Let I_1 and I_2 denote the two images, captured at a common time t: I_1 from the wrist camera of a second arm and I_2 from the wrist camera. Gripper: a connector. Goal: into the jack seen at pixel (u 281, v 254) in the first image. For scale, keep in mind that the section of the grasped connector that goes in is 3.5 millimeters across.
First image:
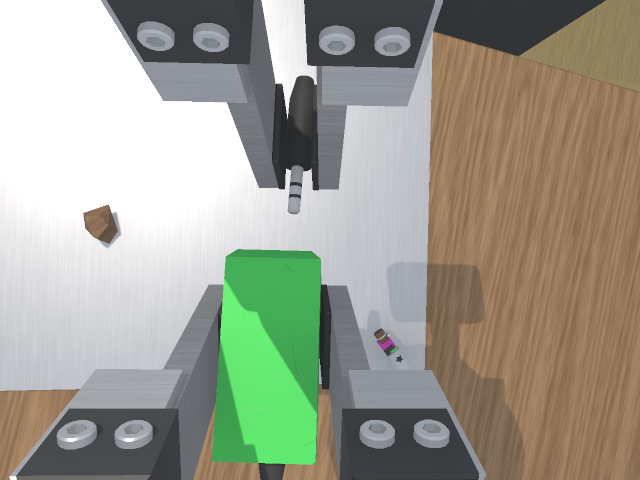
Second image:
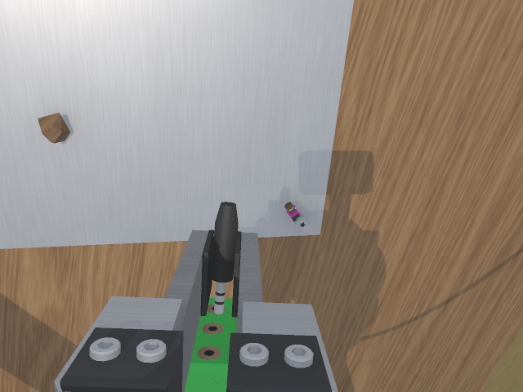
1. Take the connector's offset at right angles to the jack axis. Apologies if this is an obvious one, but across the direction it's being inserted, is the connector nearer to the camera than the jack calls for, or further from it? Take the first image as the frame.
further

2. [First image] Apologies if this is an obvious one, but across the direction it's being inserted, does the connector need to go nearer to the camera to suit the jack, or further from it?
nearer

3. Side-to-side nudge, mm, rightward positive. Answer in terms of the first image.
-2.9 mm

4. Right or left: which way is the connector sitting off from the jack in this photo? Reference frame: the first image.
right

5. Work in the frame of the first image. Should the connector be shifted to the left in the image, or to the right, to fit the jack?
It should be shifted to the left.

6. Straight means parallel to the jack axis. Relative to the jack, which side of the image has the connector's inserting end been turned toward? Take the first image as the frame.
Left
